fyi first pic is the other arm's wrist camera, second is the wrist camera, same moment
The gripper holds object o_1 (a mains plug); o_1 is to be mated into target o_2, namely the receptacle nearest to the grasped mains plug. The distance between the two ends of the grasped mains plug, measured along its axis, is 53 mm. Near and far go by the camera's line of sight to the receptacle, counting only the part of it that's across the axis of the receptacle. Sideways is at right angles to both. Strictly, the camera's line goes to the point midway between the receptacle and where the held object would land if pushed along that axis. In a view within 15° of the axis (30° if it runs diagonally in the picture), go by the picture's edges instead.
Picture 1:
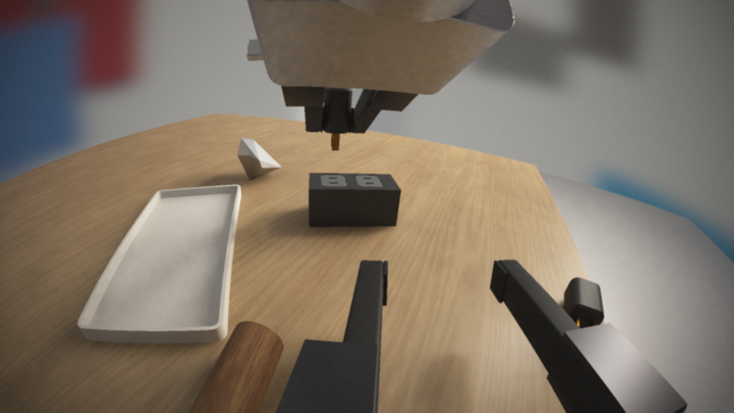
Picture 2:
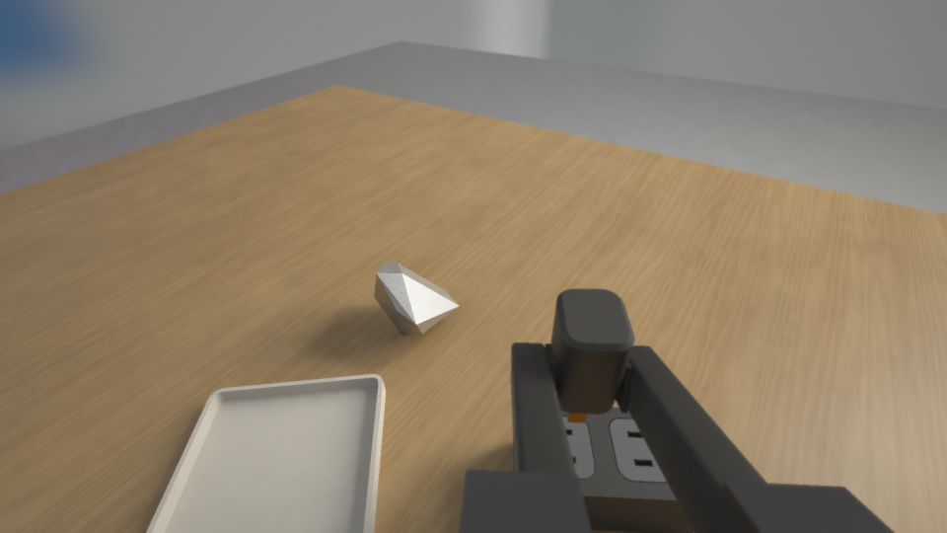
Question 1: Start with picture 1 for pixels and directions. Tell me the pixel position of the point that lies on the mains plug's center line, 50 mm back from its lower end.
(338, 91)

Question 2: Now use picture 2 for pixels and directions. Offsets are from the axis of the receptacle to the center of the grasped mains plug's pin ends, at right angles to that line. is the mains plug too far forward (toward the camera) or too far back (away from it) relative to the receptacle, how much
too far back, 0.8 mm

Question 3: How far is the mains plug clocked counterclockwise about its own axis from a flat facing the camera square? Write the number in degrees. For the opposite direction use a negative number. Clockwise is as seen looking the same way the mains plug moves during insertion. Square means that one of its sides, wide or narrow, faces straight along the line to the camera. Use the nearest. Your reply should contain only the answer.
18

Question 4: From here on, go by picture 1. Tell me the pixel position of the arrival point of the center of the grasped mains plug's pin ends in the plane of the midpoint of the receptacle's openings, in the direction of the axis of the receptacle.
(333, 180)

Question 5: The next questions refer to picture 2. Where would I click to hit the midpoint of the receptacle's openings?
(565, 445)

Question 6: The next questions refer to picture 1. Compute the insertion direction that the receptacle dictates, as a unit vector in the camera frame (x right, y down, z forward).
[-0.08, 0.90, 0.43]

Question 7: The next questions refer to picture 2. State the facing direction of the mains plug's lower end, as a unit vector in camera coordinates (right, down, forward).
[0.03, 0.77, 0.63]

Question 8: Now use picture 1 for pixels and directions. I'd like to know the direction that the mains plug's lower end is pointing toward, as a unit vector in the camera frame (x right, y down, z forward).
[-0.08, 0.90, 0.43]

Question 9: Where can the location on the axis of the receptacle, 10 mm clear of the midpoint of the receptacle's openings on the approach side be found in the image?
(333, 169)

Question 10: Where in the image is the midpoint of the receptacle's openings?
(333, 180)

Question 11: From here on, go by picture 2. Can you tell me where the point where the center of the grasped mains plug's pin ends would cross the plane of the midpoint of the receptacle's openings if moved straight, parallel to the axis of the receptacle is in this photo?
(565, 443)

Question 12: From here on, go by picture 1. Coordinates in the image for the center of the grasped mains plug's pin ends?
(334, 148)

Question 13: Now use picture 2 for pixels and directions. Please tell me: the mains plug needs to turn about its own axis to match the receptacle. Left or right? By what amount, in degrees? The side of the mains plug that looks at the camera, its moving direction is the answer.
0°

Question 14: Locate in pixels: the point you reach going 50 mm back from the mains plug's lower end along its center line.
(592, 321)

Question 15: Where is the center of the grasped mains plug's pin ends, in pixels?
(573, 406)

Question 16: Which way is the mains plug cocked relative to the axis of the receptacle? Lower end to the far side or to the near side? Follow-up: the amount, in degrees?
0°
